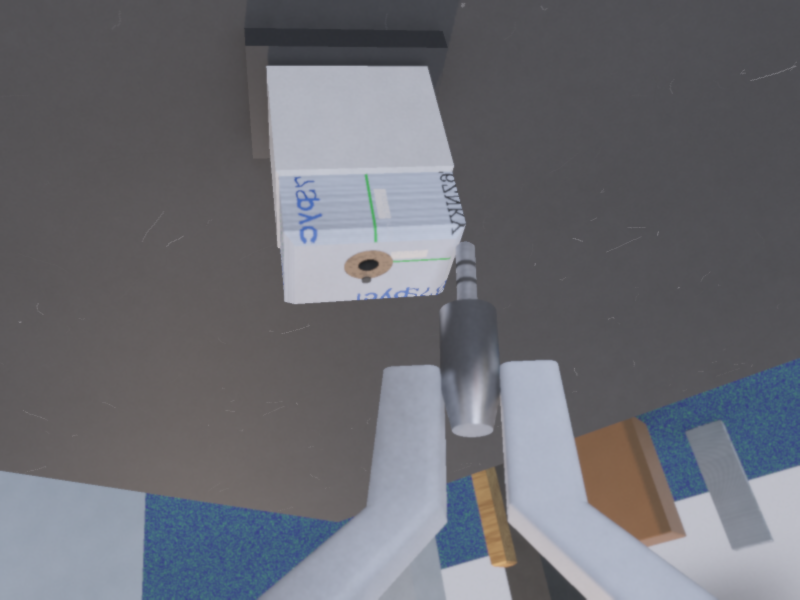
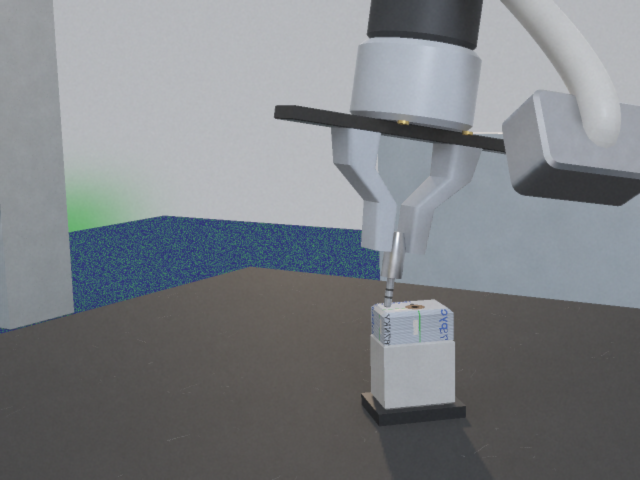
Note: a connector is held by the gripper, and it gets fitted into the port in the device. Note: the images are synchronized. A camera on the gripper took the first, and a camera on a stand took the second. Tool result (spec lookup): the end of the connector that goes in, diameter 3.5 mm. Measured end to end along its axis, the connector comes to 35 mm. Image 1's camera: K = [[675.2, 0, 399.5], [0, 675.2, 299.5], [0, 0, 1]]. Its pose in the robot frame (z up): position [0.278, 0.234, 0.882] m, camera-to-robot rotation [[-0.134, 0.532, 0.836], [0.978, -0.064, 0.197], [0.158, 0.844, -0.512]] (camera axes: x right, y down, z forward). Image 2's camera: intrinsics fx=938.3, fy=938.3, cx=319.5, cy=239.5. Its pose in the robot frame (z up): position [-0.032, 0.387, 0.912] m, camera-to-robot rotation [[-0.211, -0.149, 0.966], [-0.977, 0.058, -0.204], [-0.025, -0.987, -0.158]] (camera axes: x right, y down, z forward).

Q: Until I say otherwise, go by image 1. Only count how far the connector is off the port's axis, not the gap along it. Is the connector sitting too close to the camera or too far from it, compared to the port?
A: Too close

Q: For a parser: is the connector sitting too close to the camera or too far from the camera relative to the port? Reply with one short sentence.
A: It is too close to the camera.
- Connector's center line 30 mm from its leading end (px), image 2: (395, 242)
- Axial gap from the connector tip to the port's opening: 3.3 mm
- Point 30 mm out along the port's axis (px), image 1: (392, 410)
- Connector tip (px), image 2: (387, 307)
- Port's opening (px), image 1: (368, 264)
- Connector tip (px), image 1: (464, 245)
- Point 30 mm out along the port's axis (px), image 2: (414, 244)
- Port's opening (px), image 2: (415, 307)

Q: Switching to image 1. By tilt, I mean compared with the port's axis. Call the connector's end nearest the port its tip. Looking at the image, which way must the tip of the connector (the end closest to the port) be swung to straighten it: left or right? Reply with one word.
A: left

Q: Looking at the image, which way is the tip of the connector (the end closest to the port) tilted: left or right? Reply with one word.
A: right
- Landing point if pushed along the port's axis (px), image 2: (387, 314)
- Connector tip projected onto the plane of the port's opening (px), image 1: (461, 231)
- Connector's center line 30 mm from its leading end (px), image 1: (471, 400)
